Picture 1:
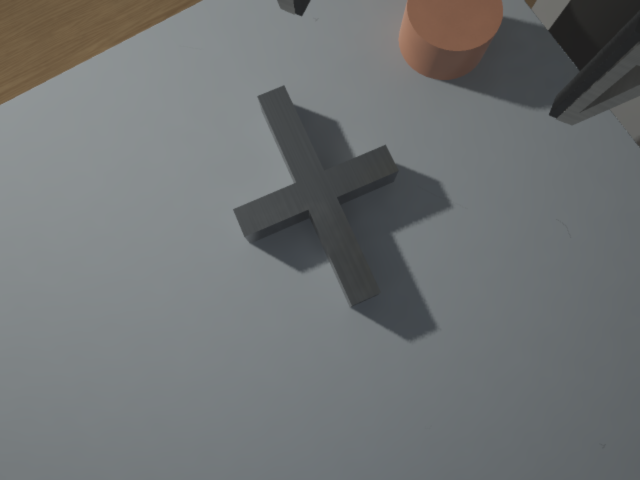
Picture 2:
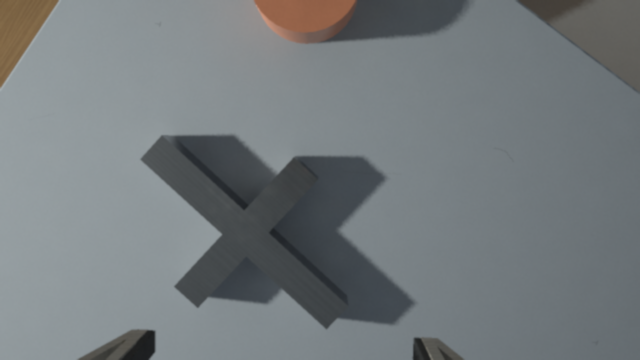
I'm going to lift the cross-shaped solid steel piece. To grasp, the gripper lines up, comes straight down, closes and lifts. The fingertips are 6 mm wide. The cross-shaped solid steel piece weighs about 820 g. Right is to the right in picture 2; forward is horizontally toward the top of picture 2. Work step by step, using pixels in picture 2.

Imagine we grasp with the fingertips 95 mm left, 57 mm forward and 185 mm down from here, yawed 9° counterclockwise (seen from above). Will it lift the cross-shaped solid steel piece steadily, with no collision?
Open fingertips: (97, 146) and (211, 131)
Their height above the table: 6 mm
Way in: clear.
The fingers overlap it by 17 mm from their tips.
They only catch its edge, so the first finger pushes it aside.
Answer: No.
